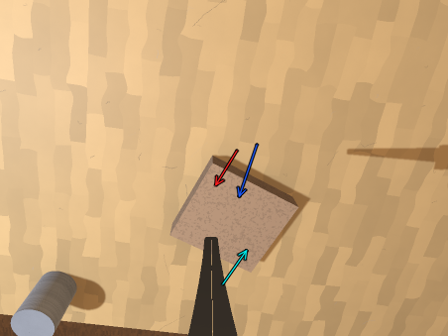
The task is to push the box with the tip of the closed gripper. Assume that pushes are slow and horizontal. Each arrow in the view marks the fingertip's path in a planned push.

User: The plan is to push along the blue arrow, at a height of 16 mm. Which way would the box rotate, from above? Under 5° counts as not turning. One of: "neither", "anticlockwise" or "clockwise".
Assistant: neither
